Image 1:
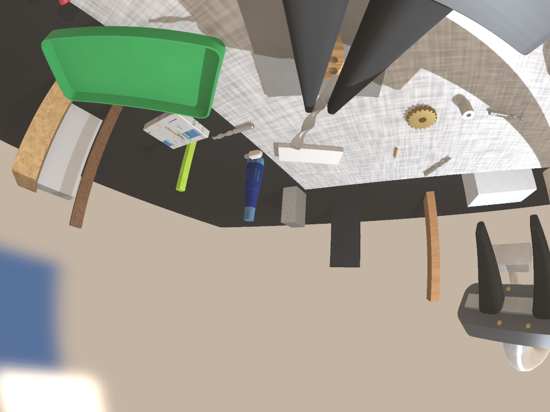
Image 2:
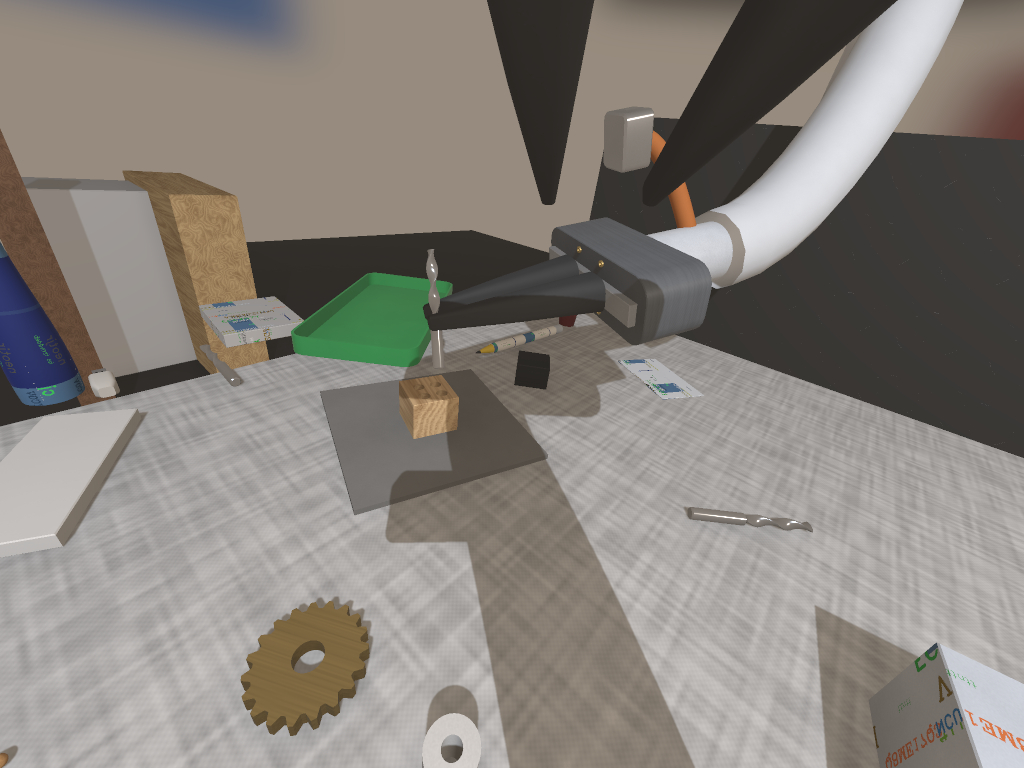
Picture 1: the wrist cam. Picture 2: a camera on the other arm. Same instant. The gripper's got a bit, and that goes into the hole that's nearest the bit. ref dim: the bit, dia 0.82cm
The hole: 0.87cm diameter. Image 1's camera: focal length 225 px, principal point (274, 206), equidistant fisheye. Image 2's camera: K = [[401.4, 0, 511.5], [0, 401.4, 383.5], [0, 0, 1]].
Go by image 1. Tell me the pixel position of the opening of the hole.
(333, 59)
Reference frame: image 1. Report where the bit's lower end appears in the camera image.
(336, 77)
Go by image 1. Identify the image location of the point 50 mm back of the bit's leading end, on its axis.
(314, 114)
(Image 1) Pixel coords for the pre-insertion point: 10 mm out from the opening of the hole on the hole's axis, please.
(334, 66)
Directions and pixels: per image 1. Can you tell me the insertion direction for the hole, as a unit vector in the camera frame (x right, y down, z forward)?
[0.08, -0.95, 0.29]
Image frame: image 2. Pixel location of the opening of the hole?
(441, 393)
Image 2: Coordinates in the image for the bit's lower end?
(438, 368)
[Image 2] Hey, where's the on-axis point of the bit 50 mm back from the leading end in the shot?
(434, 297)
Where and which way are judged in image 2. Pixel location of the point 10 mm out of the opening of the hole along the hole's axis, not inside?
(442, 381)
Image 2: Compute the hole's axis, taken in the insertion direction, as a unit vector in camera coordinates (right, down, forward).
[-0.12, 0.86, 0.49]
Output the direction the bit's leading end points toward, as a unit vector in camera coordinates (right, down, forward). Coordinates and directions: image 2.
[0.04, 0.99, 0.13]
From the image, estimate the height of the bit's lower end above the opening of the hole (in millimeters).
22 mm
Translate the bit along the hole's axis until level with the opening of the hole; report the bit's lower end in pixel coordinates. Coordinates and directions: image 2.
(438, 394)
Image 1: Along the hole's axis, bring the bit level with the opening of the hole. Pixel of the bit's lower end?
(334, 62)
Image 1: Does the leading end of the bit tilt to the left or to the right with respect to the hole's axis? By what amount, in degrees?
Right, 23.2°
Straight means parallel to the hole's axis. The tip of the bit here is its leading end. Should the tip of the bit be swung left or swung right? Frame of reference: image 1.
It should be swung left.
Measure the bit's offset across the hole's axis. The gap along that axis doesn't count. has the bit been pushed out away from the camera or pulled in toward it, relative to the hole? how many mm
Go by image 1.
pushed out away from the camera, 4 mm
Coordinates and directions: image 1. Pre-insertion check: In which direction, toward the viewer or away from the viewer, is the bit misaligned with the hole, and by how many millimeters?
Away from the viewer, 4 mm
